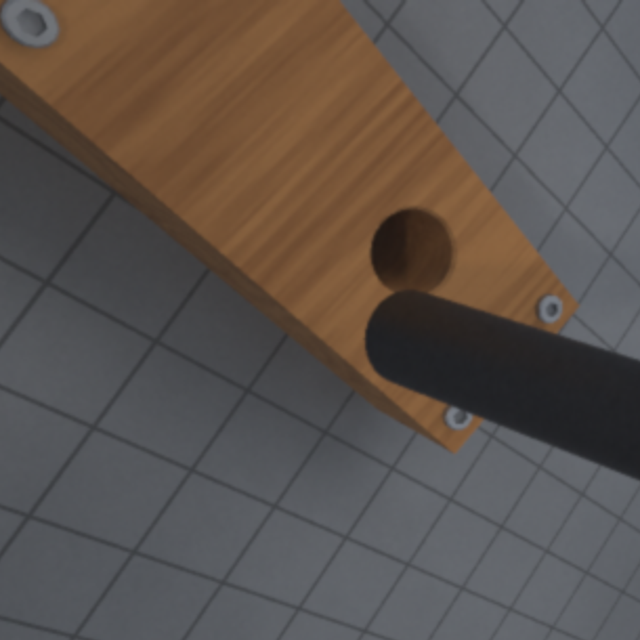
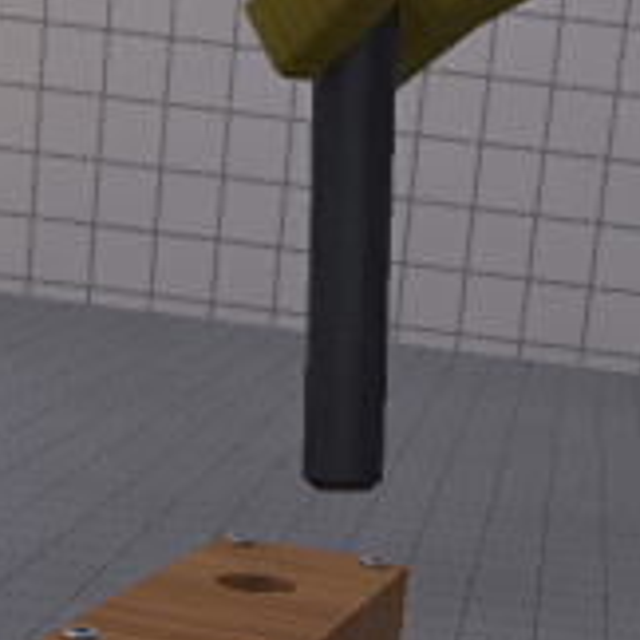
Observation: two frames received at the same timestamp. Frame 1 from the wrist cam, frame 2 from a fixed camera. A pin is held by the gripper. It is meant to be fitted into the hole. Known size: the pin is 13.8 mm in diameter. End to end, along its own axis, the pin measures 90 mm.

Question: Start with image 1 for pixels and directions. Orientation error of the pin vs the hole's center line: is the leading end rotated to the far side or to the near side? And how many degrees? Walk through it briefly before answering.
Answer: Leading end at [400, 334]
30 mm back along its center line: [544, 385]
If it were straight, that would be at [524, 395]
The difference has a component of 15.5 px to the far side
At about 6.25 px/mm, that's 15.5 / 6.25 = 2.5 mm
Its tail end leans asin(2.5 / 30) = 5° that way, so its leading end points to the near side
Answer: 5° to the near side
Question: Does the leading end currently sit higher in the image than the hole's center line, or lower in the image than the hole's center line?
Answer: Lower
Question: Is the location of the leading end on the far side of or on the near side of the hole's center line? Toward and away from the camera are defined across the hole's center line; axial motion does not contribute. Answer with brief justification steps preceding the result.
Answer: Image 1: leading end at [400, 334], hole at [414, 254]
Image 2: leading end at [342, 489], hole at [257, 582]
Let g be the gap along the axis, d the offset away from image 1's camera, and s the offset downward in image 1
s ≈ 12.2 mm
In image 1 it looks 1.6 mm out along the axis: 0.52 g + 0.85 d - 0.06 s = 1.6
In image 2 it looks 17.1 mm out along the axis: 0.97 g + 0.24 d + 0.02 s = 17.1
Solving: g = 19.7 mm, d = -9.3 mm
Answer: Near side
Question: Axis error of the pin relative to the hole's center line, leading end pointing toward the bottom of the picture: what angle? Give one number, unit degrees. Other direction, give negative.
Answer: +4
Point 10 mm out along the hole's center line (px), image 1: [448, 267]
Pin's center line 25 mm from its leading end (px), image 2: [346, 341]
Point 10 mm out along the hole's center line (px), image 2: [262, 526]
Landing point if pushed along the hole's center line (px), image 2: [331, 600]
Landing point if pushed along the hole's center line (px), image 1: [333, 302]
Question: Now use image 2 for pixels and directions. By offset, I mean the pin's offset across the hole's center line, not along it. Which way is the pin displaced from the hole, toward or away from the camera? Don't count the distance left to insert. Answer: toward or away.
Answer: toward
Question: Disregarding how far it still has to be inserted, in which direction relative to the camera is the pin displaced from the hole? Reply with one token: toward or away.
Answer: toward
